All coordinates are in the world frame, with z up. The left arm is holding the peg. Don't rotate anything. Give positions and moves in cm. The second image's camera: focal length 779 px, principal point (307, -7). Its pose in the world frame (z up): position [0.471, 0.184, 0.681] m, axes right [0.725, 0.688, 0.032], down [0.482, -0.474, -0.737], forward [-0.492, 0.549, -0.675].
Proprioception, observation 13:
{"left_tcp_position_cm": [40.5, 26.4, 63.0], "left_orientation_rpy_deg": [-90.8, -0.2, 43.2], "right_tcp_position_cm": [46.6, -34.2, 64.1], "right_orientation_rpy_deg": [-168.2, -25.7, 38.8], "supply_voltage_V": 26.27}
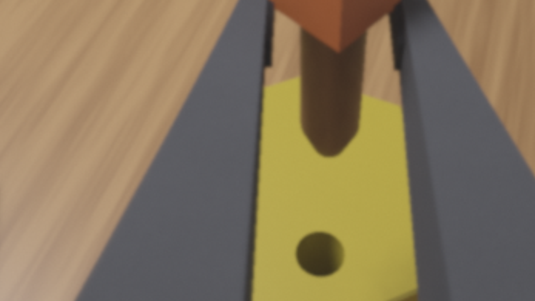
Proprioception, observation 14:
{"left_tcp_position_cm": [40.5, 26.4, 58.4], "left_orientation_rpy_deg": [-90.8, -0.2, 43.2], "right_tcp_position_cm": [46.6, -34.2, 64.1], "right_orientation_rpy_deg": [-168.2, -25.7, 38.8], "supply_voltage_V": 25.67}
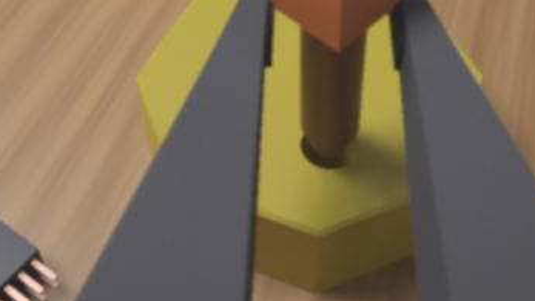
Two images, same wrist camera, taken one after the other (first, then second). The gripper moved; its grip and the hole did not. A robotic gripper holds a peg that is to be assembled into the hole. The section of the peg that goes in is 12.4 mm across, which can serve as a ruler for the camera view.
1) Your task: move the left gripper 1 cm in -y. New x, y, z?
[40.5, 25.4, 58.4]

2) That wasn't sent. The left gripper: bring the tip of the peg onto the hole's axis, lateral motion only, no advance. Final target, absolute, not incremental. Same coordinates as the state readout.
[40.5, 26.4, 58.4]

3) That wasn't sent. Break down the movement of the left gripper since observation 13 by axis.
[0.0, 0.0, -4.6]

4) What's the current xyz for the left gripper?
[40.5, 26.4, 58.4]
